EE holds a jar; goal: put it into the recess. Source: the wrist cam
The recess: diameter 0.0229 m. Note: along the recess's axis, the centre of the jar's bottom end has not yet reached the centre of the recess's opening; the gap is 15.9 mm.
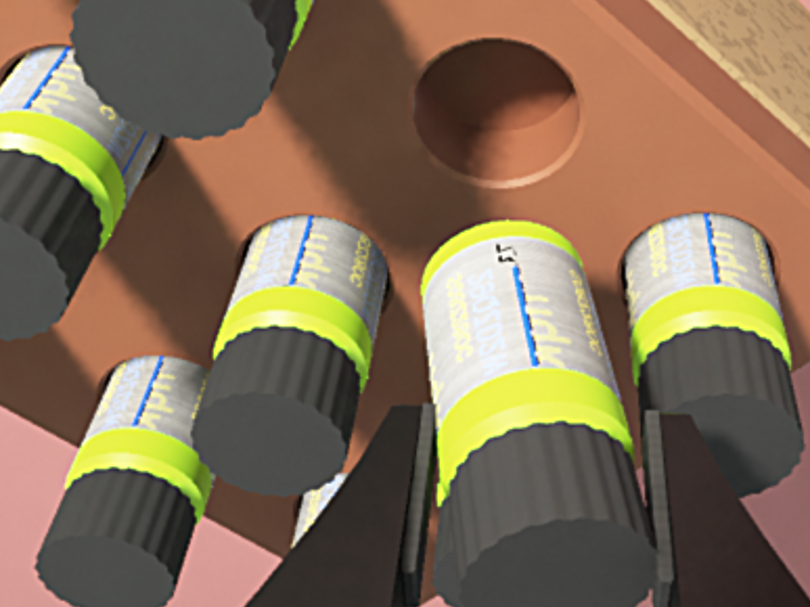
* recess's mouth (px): (495, 116)
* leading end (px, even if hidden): (501, 275)
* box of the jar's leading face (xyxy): [436, 224, 565, 323]
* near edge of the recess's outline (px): (501, 43)
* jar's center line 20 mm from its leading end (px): (522, 387)
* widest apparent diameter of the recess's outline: 168 px
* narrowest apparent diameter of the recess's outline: 140 px
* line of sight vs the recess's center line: 33°
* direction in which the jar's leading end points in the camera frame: [-0.13, -0.58, 0.80]
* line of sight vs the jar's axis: 42°
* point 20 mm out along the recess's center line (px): (487, 206)
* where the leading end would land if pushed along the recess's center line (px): (506, 201)
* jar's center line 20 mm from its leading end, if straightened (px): (493, 388)
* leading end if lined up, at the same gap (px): (489, 186)
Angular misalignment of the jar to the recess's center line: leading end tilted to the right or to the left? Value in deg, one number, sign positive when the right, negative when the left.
-10
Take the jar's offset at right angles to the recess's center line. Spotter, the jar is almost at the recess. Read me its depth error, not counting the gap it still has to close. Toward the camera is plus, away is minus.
-14.4 mm
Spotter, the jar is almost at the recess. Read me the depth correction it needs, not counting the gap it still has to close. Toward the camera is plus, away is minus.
+14.4 mm
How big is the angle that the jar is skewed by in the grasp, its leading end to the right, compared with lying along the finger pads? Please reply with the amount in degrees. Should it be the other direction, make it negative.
-10
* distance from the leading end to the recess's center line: 14.6 mm
